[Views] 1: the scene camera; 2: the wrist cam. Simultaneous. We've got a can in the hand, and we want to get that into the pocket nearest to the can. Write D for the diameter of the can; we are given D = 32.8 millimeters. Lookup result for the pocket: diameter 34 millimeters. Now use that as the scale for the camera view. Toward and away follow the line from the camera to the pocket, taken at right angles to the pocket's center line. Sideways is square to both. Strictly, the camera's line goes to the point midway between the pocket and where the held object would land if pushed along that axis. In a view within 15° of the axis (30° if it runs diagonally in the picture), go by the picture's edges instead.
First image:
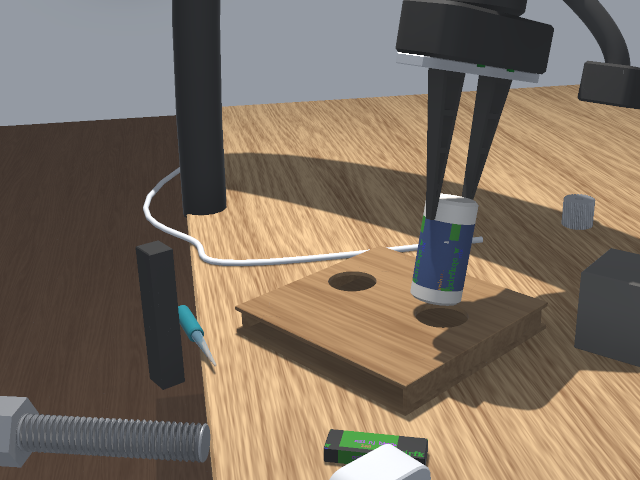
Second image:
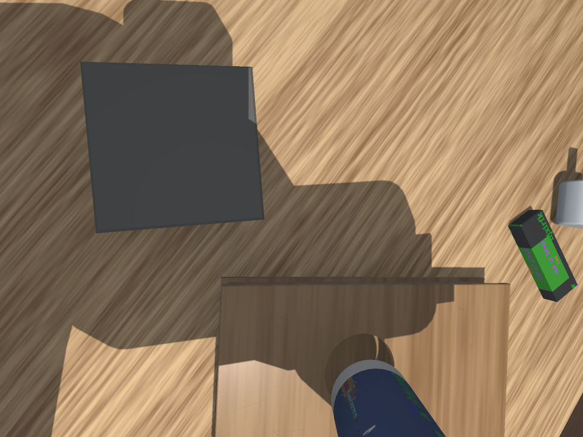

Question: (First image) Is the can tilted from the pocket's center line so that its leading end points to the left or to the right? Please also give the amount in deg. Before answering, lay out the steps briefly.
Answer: Leading end at [435, 298]
50 mm back along its center line: [448, 223]
If it were straight, that would be at [437, 226]
The difference has a component of 11.2 px to the right
At about 1.61 px/mm, that's 11.2 / 1.61 = 7.0 mm
Its back end leans asin(7.0 / 50) = 8° that way, so its leading end points to the left
So: 8 degrees left

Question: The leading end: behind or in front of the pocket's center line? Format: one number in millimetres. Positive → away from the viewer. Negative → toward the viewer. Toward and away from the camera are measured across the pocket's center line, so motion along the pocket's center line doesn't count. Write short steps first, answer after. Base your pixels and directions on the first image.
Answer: The first image: leading end at [435, 298], pocket at [441, 315]
The second image: leading end at [369, 396], pocket at [360, 371]
Let g be the gap along the axis, d the offset away from the first image's camera, and s the offset to the right in the first image
s ≈ -4.5 mm
In the first image it looks 10.5 mm out along the axis: 0.89 g + 0.45 d = 10.5
In the second image it looks -4.4 mm across the axis (right is positive): -0.99 d + 0.13 s = -4.4
Solving: g = 9.8 mm, d = 3.9 mm
So: 3.9

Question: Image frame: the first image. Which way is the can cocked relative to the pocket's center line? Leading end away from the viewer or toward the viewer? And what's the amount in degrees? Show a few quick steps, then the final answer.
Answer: If it were straight, the can would be seen about 64° from end-on
It's seen about 75° from end-on
Its back end leans 75 - 64 = 11° away from the viewer, so its leading end points toward the viewer
So: 11 degrees toward

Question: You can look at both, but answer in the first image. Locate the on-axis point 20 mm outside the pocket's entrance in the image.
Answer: [442, 287]

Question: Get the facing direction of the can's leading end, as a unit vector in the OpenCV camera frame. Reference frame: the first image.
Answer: [-0.14, 0.97, 0.21]

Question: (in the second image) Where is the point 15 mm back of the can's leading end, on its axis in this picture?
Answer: [379, 419]

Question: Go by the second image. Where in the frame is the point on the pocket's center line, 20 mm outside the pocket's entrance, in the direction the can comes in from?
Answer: [383, 395]

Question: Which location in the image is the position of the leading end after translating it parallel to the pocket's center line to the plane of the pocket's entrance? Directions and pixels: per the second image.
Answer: [359, 384]

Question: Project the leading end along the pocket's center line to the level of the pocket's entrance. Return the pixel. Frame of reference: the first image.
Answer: [434, 312]

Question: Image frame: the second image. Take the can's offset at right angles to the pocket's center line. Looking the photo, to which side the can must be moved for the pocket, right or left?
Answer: Right

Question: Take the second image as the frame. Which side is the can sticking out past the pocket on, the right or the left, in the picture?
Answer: left
